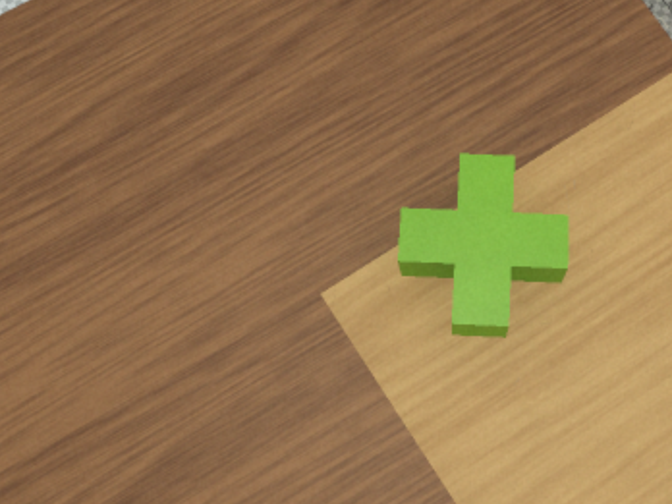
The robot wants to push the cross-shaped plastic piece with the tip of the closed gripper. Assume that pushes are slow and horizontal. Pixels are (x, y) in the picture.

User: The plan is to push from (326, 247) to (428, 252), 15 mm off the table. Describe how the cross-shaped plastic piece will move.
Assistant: It slides along with almost no turn.
